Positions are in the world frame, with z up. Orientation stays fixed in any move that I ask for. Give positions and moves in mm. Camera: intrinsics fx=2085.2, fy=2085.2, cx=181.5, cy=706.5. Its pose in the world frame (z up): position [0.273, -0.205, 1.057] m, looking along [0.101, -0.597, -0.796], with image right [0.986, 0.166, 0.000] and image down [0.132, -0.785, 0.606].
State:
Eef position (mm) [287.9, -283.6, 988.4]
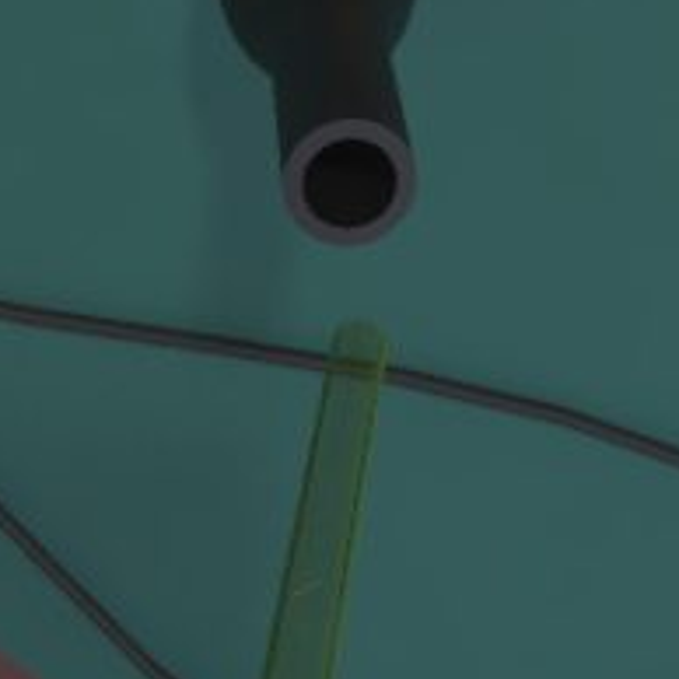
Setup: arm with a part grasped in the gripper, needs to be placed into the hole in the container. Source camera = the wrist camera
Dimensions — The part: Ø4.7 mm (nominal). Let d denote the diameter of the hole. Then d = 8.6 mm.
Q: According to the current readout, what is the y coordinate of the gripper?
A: -283.6 mm
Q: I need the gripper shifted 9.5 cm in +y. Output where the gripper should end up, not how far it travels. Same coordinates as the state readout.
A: [287.9, -188.6, 988.4]
